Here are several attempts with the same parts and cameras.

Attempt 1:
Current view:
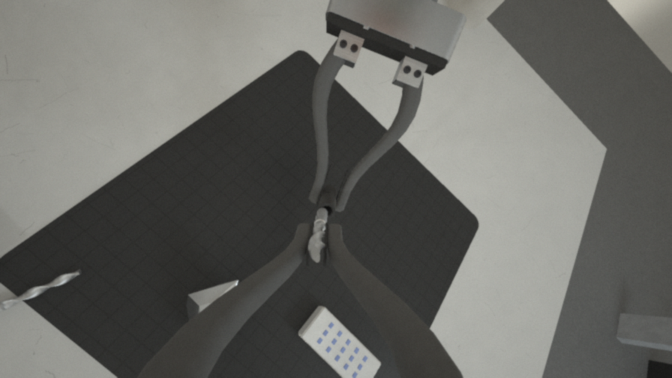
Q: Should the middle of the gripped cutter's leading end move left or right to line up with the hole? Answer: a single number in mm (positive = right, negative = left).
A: 3

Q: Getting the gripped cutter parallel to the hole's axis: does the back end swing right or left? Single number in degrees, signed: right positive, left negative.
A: 0

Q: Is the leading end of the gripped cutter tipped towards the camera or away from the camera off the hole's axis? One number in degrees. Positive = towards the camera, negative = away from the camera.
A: -12
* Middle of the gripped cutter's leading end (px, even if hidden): x=322, y=212
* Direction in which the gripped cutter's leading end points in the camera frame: [0.00, -0.12, 0.99]

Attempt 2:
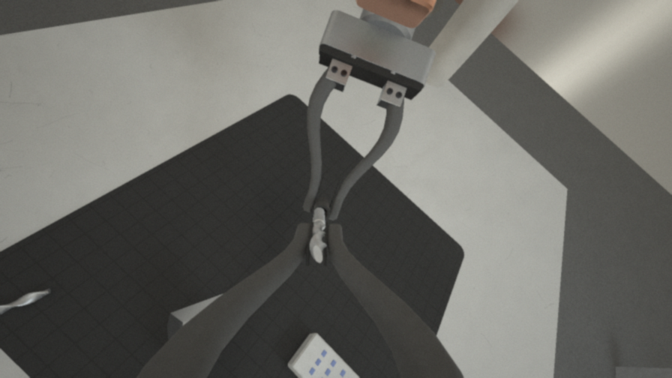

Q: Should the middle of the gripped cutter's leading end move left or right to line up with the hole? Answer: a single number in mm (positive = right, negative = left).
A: 2

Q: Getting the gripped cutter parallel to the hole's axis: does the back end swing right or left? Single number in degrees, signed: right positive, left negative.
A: 0

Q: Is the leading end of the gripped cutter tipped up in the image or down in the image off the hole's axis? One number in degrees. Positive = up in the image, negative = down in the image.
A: 0
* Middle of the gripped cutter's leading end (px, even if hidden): x=319, y=212
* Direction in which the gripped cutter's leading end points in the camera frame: [-0.03, -0.12, 0.99]

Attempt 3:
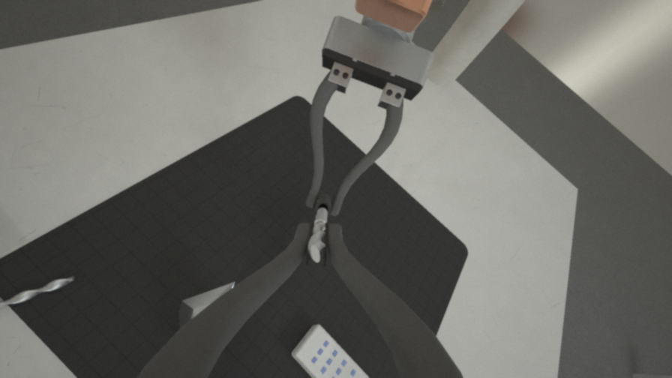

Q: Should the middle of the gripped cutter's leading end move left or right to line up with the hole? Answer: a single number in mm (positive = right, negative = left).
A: 0

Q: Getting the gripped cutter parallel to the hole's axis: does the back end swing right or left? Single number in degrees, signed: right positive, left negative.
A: 0

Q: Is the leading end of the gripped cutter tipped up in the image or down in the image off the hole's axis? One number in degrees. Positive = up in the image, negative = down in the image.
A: 0
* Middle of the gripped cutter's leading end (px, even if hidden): x=322, y=212
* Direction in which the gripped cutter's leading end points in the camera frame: [0.00, -0.12, 0.99]

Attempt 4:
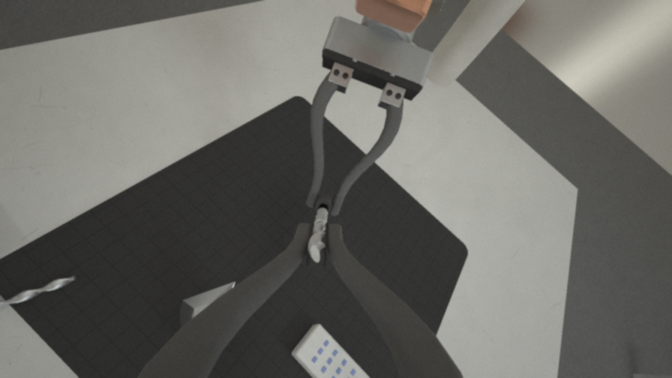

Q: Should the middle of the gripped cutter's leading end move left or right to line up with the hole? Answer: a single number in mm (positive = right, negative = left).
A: 0

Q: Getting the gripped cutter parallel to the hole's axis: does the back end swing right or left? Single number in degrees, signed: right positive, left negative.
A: 0

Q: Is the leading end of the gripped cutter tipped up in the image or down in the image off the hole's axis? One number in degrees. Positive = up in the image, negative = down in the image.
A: 0
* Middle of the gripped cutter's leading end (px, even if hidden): x=322, y=212
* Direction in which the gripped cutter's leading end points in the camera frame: [0.00, -0.12, 0.99]

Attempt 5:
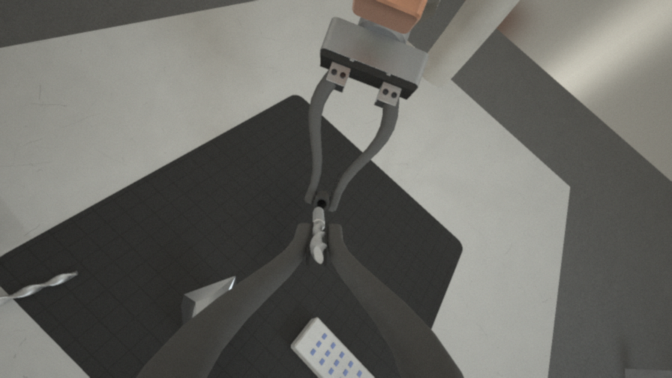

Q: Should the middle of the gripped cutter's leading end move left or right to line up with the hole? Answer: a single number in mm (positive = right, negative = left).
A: 1

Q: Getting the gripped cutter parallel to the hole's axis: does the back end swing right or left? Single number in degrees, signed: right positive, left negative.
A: -2

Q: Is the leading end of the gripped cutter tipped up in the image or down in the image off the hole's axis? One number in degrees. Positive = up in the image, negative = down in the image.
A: 1
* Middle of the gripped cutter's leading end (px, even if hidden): x=318, y=211
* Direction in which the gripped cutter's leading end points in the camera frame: [-0.04, -0.13, 0.99]

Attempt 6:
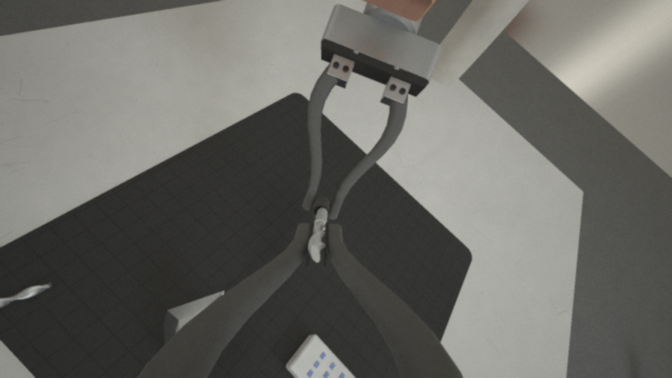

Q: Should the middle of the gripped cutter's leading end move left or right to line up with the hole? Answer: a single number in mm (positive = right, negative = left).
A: -1

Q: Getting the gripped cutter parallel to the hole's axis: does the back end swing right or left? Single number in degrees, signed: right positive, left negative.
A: 0

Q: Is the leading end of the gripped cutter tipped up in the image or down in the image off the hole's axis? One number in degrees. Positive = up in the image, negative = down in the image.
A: 0
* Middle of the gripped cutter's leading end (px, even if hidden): x=322, y=212
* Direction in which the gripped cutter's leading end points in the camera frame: [0.00, -0.12, 0.99]
